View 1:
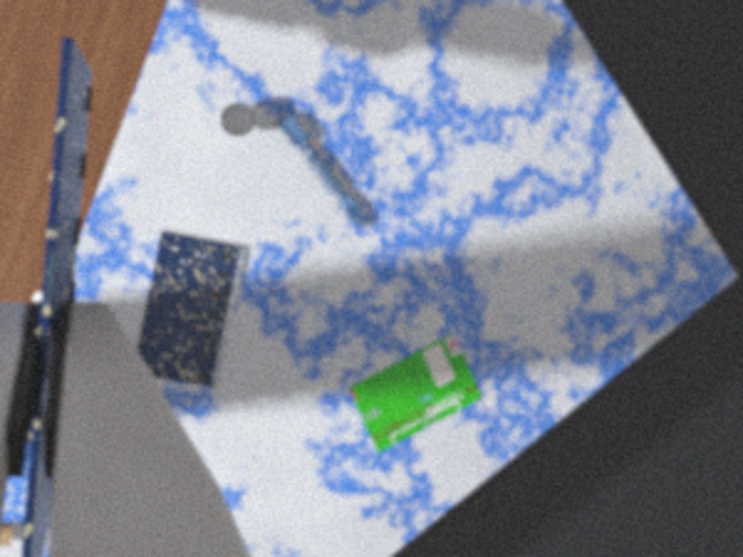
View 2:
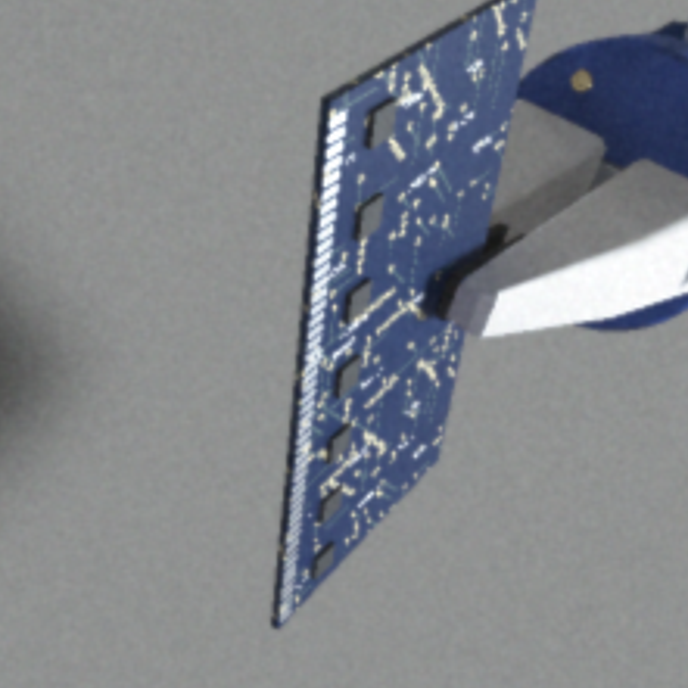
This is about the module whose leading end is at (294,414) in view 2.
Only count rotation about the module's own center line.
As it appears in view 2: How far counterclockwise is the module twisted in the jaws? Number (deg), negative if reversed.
+5
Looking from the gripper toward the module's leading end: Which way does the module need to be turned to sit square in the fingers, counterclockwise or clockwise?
counterclockwise
